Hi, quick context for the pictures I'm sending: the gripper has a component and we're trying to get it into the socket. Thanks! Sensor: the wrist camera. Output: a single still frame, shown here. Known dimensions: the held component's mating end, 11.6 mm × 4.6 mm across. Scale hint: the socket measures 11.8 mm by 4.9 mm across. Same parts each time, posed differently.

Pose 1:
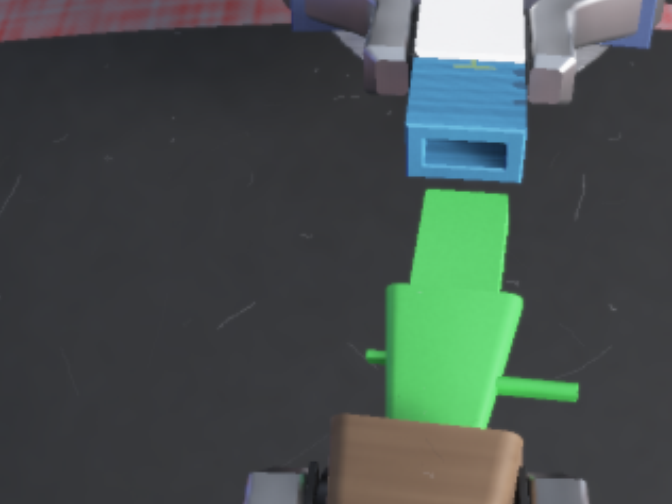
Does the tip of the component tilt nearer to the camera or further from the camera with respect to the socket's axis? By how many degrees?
11° nearer

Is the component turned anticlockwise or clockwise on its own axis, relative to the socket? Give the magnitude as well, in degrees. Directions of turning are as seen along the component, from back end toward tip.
4° anticlockwise

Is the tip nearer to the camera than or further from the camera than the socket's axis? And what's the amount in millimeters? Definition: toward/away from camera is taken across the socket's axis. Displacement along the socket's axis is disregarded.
1.8 mm further
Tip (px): x=468, y=200
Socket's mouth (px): x=464, y=155
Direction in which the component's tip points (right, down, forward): [0.16, -0.89, 0.44]
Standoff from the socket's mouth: 7.6 mm

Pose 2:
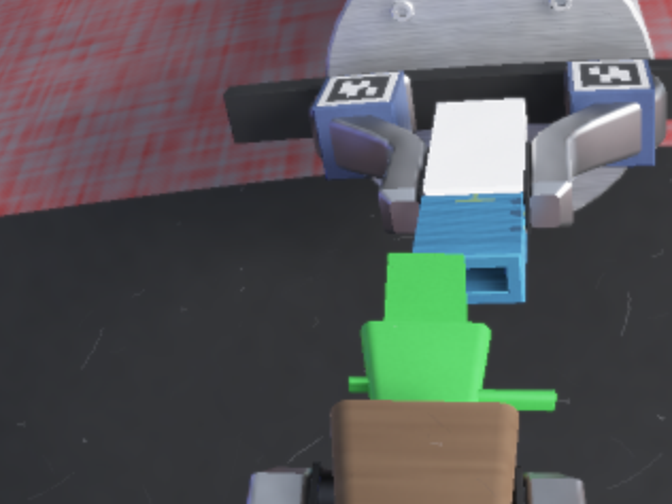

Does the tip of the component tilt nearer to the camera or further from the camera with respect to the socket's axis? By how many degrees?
1° further

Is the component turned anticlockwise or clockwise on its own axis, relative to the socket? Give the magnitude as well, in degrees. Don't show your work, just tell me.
8° clockwise

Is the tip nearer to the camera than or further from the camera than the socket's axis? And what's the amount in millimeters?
5.4 mm nearer
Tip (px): x=426, y=264
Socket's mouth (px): x=468, y=281
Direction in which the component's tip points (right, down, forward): [0.03, -0.69, 0.72]
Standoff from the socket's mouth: 3.5 mm

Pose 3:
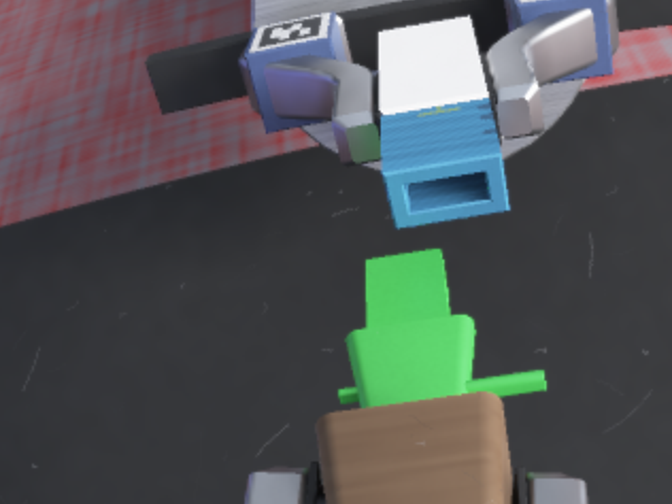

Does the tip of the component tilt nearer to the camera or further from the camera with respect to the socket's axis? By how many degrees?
1° nearer

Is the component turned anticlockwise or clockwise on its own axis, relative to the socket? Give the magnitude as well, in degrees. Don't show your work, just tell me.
1° clockwise

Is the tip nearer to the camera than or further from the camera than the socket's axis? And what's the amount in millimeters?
12.4 mm further
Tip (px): x=405, y=264
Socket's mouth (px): x=447, y=193
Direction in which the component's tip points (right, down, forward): [-0.03, -0.69, 0.73]
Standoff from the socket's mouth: 0.2 mm

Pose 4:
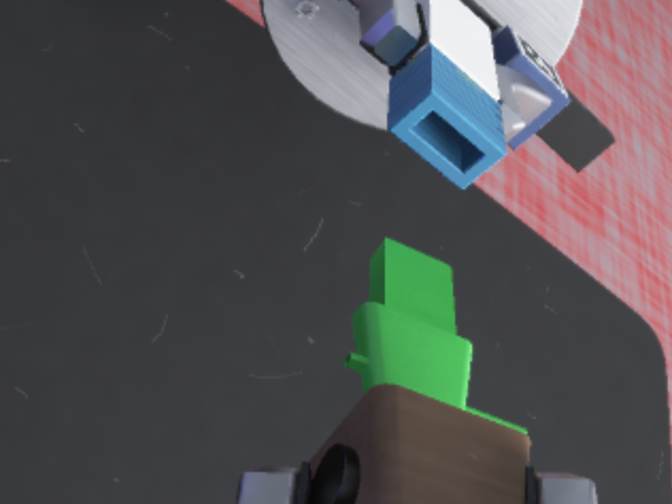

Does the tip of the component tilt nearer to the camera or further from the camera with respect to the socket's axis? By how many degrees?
1° nearer

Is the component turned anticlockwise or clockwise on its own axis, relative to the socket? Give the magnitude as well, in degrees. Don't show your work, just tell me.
14° anticlockwise

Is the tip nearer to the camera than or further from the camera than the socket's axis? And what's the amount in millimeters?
10.0 mm further
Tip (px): x=410, y=261
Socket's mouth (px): x=447, y=142
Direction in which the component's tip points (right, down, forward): [0.00, -0.70, 0.71]
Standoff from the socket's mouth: 17.7 mm
